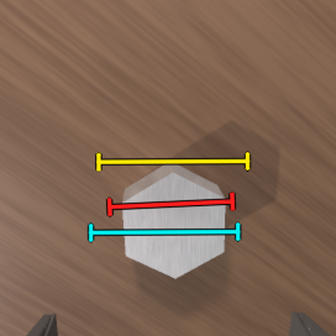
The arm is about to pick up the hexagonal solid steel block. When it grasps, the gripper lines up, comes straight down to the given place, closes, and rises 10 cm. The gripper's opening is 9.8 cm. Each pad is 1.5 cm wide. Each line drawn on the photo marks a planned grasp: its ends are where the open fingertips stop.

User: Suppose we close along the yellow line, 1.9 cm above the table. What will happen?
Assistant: It slips out as the fingers close.
